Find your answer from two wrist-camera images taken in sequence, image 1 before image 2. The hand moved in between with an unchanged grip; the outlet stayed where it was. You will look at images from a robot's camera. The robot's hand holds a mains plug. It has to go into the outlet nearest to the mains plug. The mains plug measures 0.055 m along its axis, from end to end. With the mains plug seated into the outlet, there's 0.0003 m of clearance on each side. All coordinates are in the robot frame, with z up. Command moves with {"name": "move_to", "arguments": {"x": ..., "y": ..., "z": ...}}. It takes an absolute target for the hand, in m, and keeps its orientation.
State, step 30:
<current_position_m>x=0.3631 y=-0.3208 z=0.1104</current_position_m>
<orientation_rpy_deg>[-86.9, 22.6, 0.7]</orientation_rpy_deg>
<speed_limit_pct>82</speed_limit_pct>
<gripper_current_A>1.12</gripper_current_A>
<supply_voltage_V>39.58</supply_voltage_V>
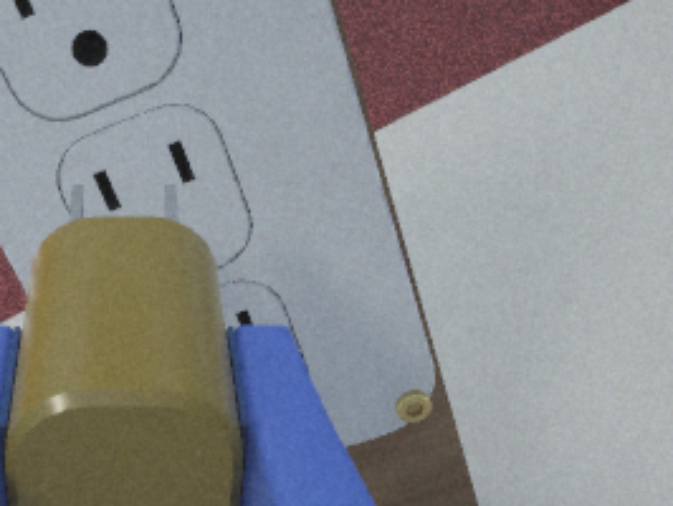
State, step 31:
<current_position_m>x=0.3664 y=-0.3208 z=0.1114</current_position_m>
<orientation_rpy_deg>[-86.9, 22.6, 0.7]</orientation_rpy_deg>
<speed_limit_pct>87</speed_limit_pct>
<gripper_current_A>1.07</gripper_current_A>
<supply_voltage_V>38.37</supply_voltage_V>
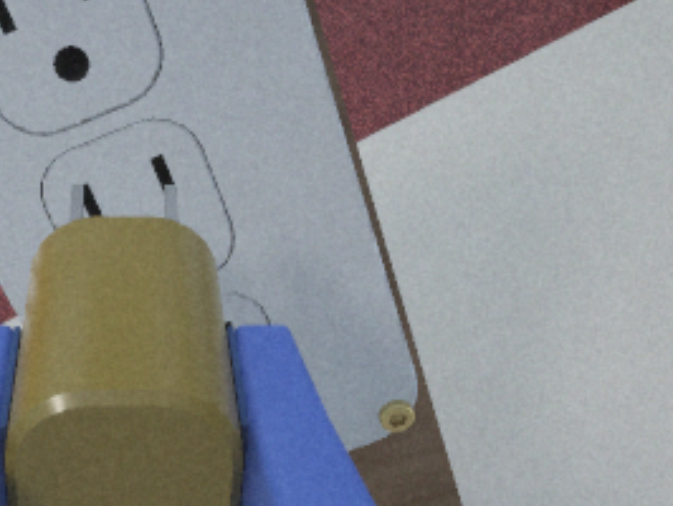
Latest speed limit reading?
87%

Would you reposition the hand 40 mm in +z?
{"name": "move_to", "arguments": {"x": 0.3664, "y": -0.3208, "z": 0.1514}}
